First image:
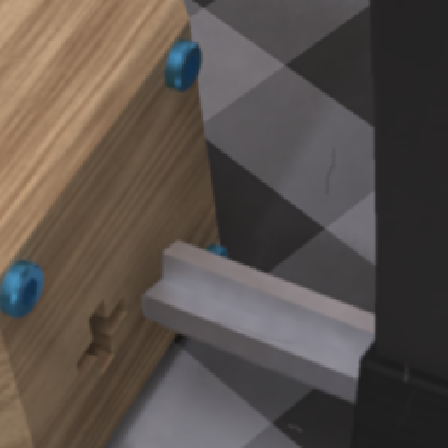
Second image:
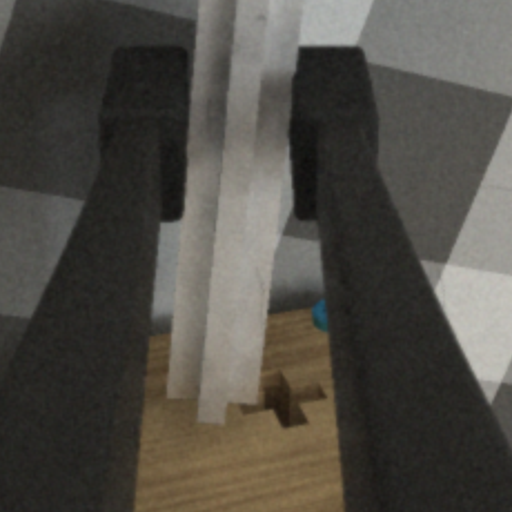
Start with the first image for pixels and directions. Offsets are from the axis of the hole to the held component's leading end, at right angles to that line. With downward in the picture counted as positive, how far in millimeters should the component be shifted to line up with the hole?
+8 mm
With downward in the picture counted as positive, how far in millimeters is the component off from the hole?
-8 mm
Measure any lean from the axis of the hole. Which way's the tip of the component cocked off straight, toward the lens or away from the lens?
Away
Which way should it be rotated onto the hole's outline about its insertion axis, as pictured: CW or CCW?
CCW
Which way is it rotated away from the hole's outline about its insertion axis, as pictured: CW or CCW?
CW
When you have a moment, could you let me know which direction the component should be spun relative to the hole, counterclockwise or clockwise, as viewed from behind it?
Counterclockwise
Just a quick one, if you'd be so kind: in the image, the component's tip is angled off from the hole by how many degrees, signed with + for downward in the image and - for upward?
-2°
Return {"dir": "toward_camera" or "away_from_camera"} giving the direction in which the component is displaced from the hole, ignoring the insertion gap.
{"dir": "away_from_camera"}
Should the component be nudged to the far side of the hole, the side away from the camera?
No
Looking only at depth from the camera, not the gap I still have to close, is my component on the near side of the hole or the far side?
It's on the far side.
